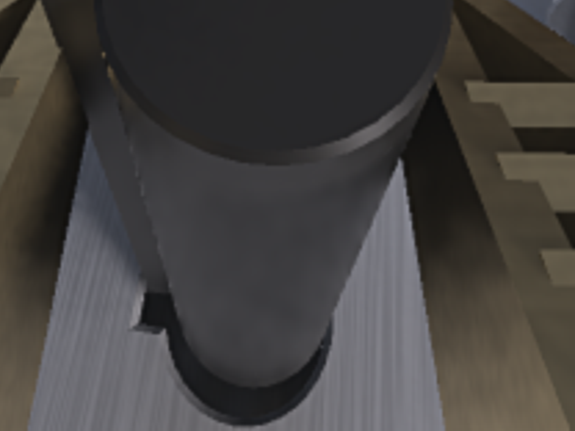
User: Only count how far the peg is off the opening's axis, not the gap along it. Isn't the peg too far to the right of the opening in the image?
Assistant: Yes

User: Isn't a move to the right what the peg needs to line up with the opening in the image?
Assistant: No

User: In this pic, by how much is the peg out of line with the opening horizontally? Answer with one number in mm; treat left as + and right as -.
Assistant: -1 mm

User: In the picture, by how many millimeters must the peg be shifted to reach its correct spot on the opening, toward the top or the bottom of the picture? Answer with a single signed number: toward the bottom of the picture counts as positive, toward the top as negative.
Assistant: +2 mm

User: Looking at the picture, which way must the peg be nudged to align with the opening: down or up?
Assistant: Down

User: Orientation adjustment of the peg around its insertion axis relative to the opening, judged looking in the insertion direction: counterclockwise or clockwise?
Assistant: counterclockwise

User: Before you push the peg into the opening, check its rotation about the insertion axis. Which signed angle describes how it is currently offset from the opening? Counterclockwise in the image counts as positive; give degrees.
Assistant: -2°

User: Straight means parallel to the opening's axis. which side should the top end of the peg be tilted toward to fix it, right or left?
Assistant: right

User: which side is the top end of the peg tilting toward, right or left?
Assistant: left
